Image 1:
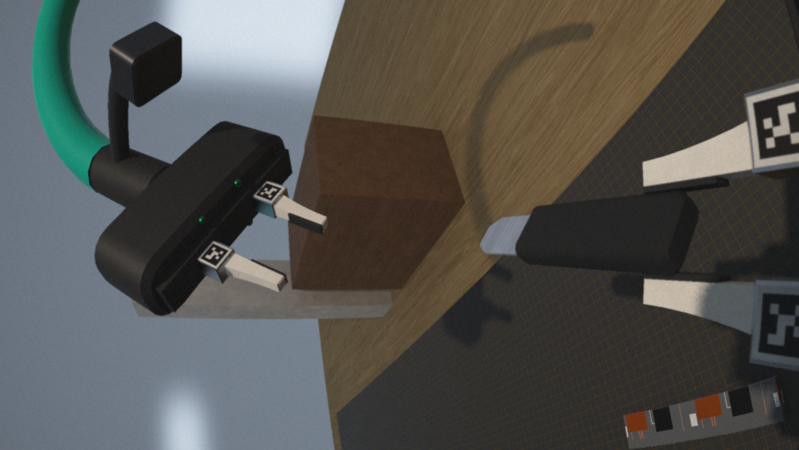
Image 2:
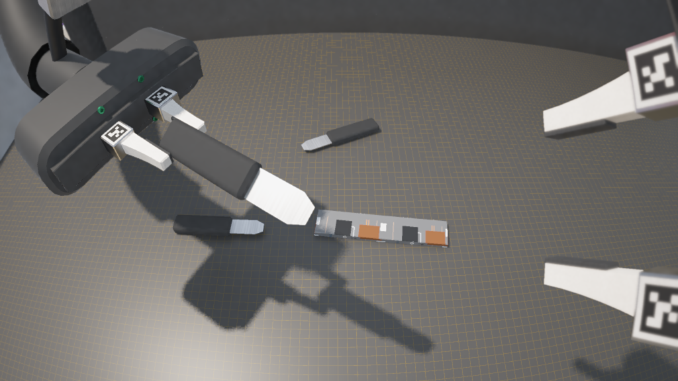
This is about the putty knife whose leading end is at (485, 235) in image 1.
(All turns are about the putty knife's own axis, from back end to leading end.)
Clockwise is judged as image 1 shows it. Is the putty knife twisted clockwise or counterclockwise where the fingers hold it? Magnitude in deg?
Clockwise, 31 degrees
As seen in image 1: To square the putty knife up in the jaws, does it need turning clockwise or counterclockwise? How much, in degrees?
Counterclockwise, 31 degrees
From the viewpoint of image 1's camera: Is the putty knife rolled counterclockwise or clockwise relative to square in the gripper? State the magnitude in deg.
Clockwise, 31 degrees
